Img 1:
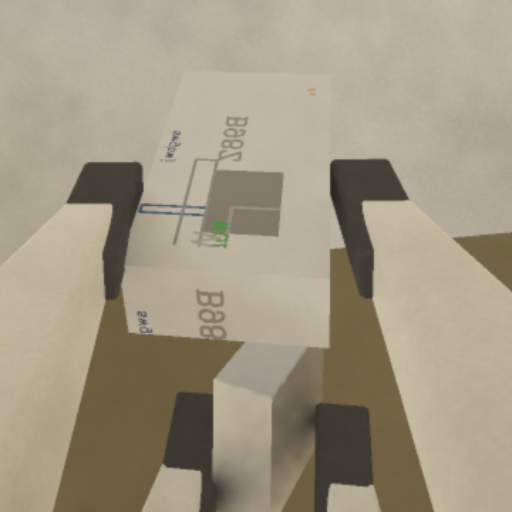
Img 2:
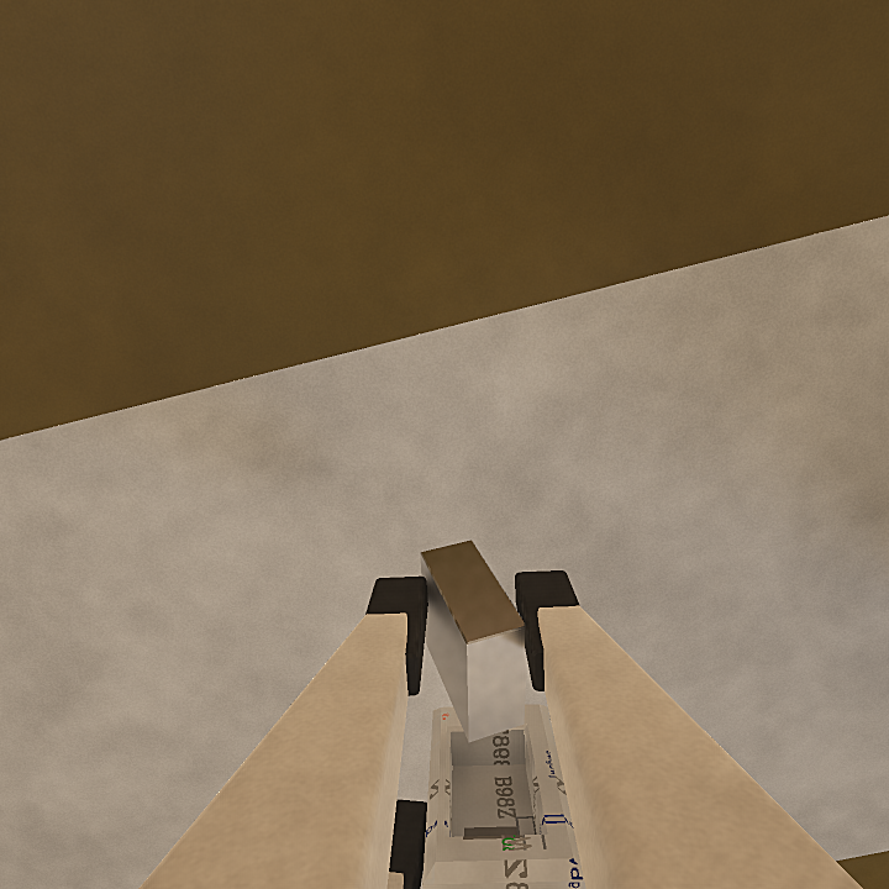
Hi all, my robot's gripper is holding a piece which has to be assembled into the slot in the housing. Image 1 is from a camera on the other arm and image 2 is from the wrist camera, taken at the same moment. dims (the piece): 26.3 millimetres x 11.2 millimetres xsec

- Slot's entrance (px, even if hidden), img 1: (251, 230)
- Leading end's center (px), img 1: (272, 348)
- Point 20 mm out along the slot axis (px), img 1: (255, 310)
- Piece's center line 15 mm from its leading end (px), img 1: (271, 421)
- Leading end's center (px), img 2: (471, 681)
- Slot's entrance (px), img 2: (490, 773)
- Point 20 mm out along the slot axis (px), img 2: (487, 689)
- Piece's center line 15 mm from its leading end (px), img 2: (470, 627)
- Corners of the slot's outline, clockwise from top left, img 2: (450, 728), (524, 726), (542, 830), (448, 833)
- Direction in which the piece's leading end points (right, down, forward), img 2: [0.03, 0.88, 0.48]
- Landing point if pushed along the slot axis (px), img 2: (475, 788)
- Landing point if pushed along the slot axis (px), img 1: (268, 249)
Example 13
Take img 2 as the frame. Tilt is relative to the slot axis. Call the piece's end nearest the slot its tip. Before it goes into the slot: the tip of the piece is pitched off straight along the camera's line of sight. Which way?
Away from the lens
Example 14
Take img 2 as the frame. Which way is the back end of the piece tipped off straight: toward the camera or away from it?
The back end is tipped toward the camera.
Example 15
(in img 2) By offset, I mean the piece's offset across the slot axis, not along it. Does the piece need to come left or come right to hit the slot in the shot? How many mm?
Right, 3 mm
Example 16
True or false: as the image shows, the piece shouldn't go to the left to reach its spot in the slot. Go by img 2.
True
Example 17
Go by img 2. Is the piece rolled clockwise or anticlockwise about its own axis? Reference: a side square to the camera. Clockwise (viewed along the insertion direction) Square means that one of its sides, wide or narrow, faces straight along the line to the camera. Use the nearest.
Anticlockwise
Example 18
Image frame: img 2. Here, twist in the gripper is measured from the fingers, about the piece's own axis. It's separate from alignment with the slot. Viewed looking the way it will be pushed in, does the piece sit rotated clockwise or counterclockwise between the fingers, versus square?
counterclockwise
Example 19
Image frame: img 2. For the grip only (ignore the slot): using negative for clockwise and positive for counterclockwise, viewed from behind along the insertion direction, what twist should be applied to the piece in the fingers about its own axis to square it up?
-19°
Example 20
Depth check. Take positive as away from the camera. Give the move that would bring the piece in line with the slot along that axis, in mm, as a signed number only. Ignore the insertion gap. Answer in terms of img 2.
+5
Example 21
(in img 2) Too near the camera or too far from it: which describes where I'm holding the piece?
Too near the camera.
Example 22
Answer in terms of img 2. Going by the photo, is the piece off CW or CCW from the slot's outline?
It's off 19° CCW.
